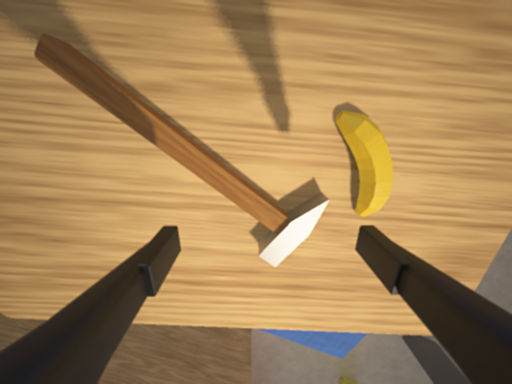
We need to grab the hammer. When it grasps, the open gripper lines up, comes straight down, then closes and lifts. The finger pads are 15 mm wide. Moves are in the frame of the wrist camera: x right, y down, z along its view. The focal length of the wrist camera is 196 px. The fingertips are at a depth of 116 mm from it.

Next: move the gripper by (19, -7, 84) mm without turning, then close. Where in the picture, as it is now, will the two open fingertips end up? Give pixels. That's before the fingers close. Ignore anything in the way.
(231, 211) and (333, 211)

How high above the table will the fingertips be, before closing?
8 mm

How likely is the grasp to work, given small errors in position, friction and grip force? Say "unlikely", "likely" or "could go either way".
likely

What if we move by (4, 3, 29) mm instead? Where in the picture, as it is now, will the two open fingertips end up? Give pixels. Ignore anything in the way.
(201, 233) and (342, 233)

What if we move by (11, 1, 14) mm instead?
(205, 235) and (362, 234)
